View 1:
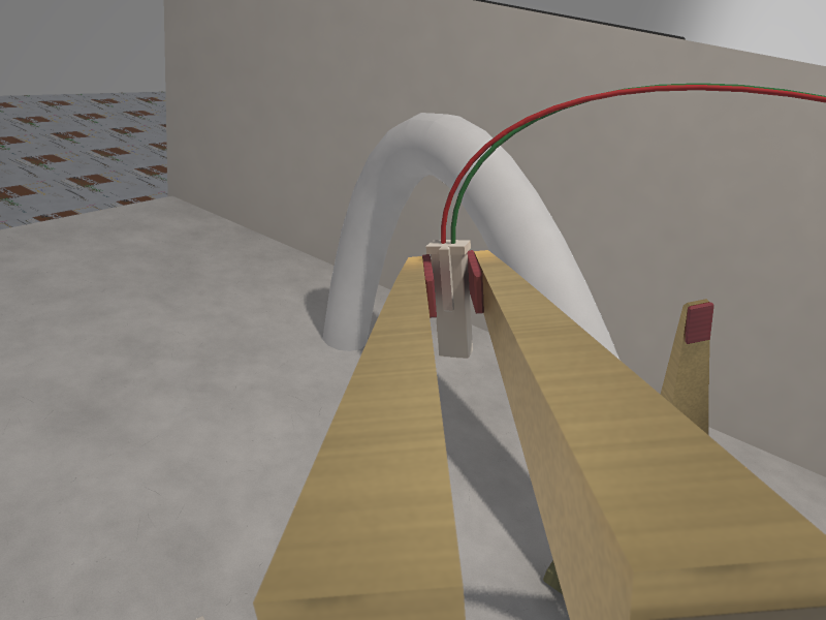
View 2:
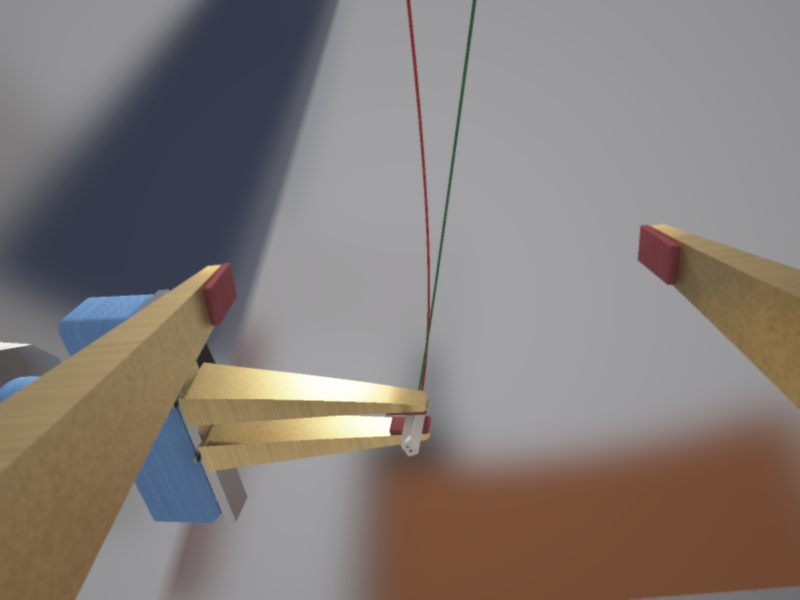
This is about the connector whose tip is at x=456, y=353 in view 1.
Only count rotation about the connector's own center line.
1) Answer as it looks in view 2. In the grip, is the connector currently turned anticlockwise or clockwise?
Anticlockwise
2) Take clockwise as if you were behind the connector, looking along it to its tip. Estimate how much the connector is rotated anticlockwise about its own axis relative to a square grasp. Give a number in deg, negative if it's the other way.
-21
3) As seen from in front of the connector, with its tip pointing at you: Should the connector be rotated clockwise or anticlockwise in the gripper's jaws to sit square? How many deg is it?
Clockwise, 21°
